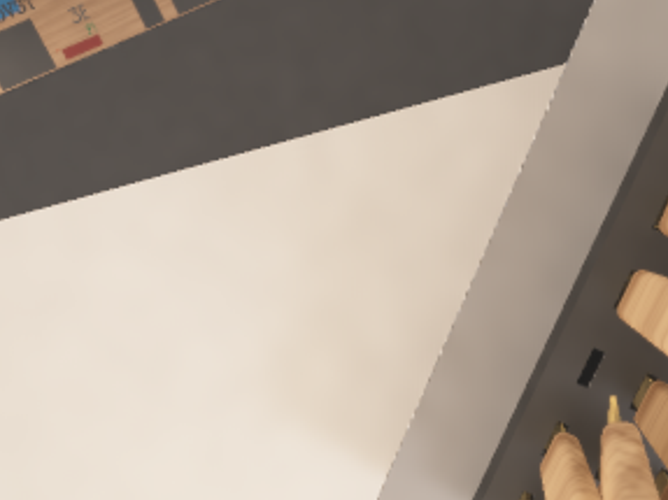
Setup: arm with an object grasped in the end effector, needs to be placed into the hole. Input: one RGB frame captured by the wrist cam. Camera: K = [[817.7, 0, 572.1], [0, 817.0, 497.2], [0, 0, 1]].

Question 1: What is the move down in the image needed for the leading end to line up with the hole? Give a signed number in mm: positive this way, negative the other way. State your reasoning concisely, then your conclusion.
Leading end at (610, 408), hole at (591, 368)
Gap along the axis ≈ 46.9 mm
Pushed straight in, it lands at (593, 380)
Its miss has a component of 12.2 px down in the image
Scale that way ≈ 2.73 px/mm
Offset = 12.2 / 2.73 = 4.5 mm
=> -4.5
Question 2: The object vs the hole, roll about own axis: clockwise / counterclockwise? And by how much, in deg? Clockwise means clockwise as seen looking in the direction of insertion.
counterclockwise, 24 degrees
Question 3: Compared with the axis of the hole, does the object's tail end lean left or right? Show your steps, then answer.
Leading end at (610, 408)
50 mm back along its center line: (619, 455)
If it were straight, that would be at (637, 451)
The difference has a component of 17.3 px left
At about 3.9 px/mm, that's 17.3 / 3.9 = 4.4 mm
Its tail end leans asin(4.4 / 50) = 5° that way, so its leading end points right
=> left
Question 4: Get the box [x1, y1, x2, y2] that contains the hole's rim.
[577, 347, 604, 388]
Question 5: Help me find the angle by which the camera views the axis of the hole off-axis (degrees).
12 degrees
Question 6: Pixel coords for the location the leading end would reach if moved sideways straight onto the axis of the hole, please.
(608, 394)
